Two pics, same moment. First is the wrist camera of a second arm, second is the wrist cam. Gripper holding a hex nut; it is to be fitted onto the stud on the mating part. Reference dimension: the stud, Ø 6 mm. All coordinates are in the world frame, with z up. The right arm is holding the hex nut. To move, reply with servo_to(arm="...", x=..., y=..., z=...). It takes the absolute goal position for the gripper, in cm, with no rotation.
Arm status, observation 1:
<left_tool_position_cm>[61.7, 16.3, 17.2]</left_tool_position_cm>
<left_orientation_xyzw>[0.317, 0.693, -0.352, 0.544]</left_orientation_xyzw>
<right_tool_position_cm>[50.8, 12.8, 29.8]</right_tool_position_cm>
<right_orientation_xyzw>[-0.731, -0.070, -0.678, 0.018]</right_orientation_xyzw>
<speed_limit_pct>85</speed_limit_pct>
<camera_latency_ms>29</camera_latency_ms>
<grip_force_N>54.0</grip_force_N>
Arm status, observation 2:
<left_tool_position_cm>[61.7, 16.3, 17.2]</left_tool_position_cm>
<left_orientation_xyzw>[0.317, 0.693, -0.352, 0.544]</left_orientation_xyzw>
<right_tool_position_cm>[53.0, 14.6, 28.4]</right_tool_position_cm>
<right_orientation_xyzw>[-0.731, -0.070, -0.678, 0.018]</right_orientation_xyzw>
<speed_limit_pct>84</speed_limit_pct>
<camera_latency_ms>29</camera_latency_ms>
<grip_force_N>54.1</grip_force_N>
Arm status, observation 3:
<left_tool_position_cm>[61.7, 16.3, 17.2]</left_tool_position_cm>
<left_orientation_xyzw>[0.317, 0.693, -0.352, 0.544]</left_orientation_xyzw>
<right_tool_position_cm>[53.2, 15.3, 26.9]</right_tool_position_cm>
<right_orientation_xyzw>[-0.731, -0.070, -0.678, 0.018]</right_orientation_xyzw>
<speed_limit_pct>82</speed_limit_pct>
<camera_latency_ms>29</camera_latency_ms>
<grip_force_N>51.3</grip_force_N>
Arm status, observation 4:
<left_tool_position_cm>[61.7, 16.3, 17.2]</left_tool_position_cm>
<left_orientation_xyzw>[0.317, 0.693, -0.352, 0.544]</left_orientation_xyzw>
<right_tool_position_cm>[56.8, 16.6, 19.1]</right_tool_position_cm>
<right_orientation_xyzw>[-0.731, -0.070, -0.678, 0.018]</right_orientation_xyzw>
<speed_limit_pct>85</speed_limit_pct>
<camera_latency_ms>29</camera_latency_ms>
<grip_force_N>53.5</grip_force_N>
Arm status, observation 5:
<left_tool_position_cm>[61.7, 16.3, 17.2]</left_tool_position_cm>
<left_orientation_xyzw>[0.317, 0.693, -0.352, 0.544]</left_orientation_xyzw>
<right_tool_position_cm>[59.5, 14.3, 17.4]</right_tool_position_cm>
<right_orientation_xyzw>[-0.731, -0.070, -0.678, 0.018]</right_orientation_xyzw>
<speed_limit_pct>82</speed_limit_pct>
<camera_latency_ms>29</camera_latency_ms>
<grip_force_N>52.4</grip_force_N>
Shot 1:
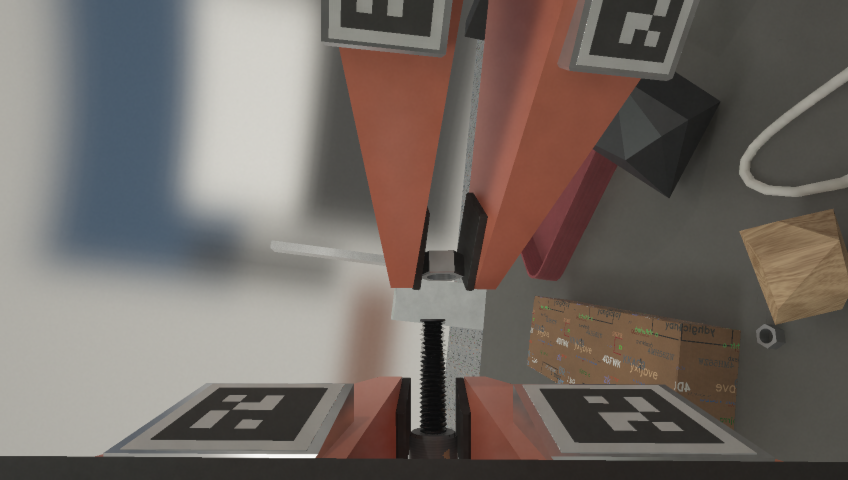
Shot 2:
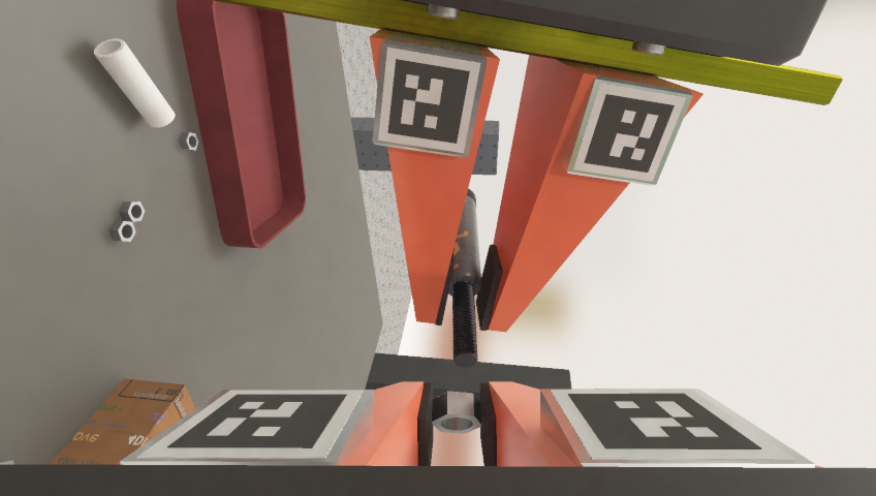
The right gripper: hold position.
servo_to(arm="right", x=59.5, y=14.3, z=17.4)

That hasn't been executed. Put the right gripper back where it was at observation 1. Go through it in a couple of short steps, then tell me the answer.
Now at [59.5, 14.3, 17.4]
Move by [-8.7, -1.5, 12.4]
x: 59.5 - 8.7 = 50.8
y: 14.3 - 1.5 = 12.8
z: 17.4 + 12.4 = 29.8
Answer: servo_to(arm="right", x=50.8, y=12.8, z=29.8)
